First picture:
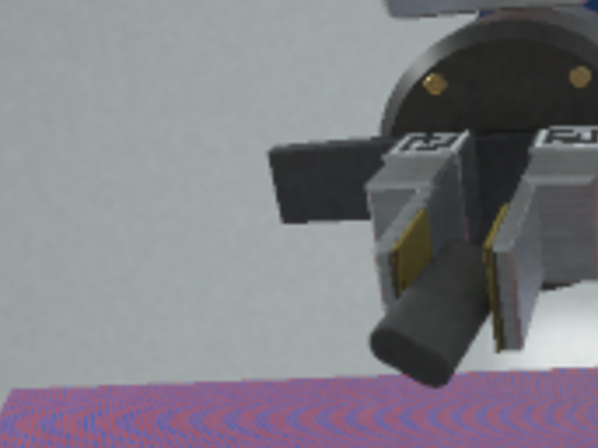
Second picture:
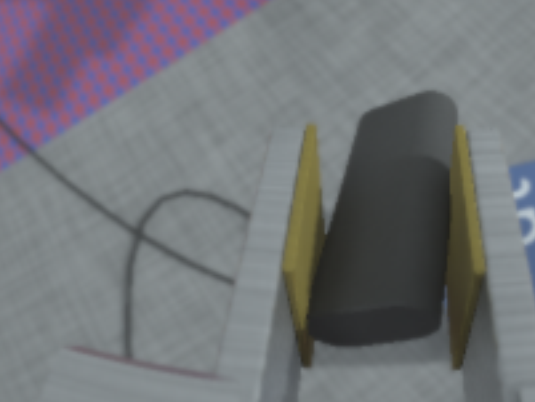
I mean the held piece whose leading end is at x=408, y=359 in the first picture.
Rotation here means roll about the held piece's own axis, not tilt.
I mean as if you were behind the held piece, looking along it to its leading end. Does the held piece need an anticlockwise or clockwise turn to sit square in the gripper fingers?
clockwise
